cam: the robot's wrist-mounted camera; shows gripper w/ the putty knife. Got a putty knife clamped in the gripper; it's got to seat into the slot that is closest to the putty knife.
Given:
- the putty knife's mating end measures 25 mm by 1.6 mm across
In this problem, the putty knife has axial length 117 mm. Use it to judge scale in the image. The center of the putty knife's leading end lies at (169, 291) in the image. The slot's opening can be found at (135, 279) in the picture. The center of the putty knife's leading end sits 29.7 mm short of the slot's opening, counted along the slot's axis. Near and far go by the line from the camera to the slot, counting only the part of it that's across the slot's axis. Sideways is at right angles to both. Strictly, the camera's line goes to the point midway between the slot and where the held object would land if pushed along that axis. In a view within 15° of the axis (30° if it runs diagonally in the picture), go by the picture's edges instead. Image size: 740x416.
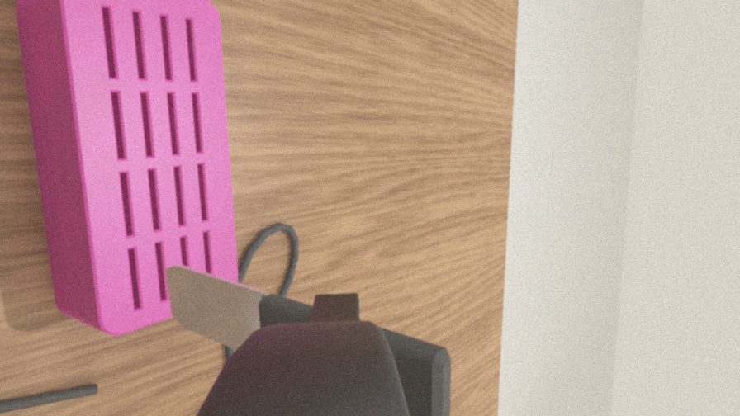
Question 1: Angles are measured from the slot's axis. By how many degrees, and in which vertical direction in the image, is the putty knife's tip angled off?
2° up
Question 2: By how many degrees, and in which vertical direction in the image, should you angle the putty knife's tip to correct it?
2° down
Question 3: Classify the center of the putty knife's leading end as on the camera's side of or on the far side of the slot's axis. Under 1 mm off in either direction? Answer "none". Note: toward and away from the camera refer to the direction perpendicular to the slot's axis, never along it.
camera's side
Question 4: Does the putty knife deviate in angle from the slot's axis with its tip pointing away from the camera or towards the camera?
towards
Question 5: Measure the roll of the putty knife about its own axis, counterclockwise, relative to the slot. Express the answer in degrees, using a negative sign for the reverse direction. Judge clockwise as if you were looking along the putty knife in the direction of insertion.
4
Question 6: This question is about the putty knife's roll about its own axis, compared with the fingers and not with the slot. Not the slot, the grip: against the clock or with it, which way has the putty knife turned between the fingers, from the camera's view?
against
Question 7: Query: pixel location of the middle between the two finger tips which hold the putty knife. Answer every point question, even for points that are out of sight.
(339, 351)
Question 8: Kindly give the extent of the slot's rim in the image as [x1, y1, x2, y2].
[128, 248, 141, 310]
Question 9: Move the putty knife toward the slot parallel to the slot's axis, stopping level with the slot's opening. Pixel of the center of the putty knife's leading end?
(127, 278)
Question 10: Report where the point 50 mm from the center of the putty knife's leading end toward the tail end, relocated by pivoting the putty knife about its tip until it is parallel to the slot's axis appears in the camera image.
(258, 320)
